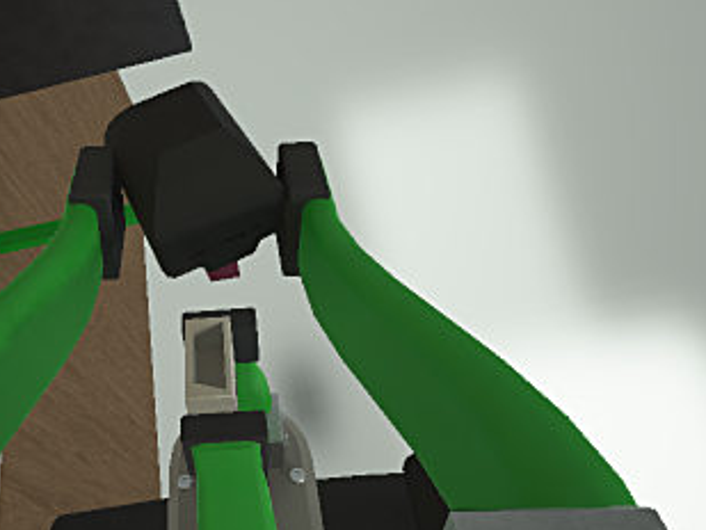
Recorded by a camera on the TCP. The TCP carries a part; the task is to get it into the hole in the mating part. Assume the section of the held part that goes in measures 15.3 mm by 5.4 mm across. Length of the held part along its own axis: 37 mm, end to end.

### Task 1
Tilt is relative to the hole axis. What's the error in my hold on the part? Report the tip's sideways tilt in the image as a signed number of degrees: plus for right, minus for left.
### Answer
4.2°
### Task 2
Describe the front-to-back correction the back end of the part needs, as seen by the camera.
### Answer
Leaning away from the camera
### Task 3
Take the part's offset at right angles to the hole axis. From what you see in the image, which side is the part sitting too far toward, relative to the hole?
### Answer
The right
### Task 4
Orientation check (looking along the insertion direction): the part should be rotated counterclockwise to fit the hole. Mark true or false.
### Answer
False
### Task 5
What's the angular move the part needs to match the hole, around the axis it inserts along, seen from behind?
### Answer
21.2 degrees clockwise
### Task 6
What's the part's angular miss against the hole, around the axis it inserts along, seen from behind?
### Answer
21.2 degrees counterclockwise
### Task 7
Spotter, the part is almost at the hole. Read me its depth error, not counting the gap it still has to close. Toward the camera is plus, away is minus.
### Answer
-1 mm
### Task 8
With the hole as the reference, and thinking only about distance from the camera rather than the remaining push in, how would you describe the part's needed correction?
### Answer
Closer to the camera
